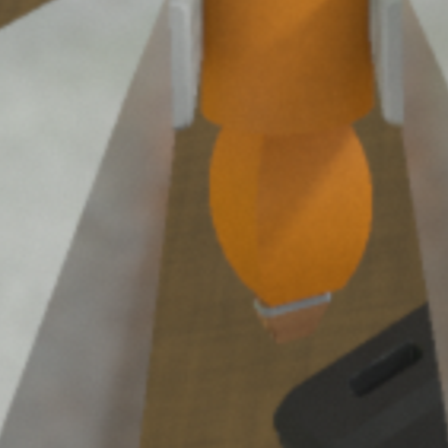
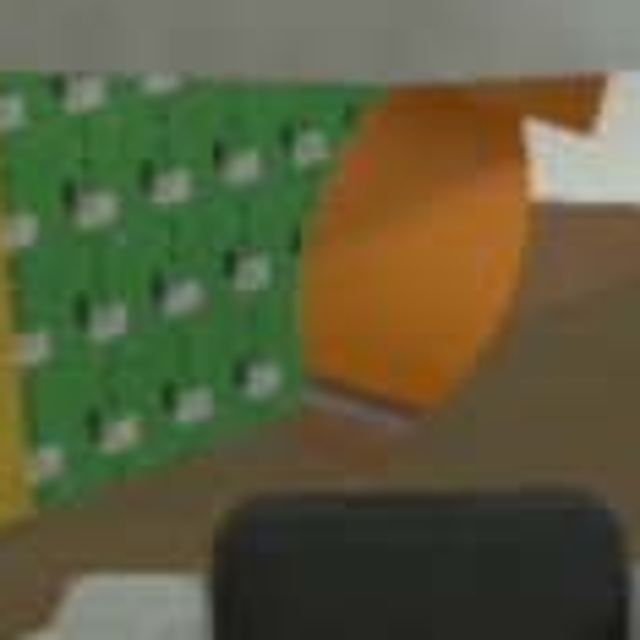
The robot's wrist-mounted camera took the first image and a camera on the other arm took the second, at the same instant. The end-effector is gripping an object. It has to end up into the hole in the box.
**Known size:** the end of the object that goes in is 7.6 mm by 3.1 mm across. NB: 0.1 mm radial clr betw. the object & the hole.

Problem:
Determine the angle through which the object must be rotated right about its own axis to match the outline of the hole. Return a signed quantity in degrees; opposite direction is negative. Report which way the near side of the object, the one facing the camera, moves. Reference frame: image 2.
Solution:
-0.8

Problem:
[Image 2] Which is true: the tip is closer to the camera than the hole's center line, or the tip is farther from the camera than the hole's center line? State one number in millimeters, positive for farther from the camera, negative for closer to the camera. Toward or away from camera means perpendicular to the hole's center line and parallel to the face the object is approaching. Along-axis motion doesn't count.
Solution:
11.4

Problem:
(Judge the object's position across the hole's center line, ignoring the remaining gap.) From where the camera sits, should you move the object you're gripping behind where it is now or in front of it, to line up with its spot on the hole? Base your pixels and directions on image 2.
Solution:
In front

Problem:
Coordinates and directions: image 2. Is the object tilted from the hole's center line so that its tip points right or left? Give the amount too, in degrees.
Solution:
18.8° left

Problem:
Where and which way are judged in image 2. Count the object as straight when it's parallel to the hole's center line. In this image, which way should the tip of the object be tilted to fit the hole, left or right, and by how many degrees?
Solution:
Right, 18.8 degrees

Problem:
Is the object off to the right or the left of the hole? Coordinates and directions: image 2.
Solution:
It's off to the left.
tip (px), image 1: (292, 335)
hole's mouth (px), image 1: (385, 367)
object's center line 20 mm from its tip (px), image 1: (288, 145)
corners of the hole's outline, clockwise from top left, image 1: (343, 382), (409, 339), (427, 353), (360, 397)
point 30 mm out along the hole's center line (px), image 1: (290, 99)
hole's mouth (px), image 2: (408, 501)
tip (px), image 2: (339, 467)
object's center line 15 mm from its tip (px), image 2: (413, 237)
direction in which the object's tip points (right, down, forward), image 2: [-0.30, 0.95, 0.04]
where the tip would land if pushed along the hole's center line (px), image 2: (340, 479)
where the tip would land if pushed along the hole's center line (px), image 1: (294, 341)

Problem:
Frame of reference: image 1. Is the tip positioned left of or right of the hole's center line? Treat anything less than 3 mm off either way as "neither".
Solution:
left
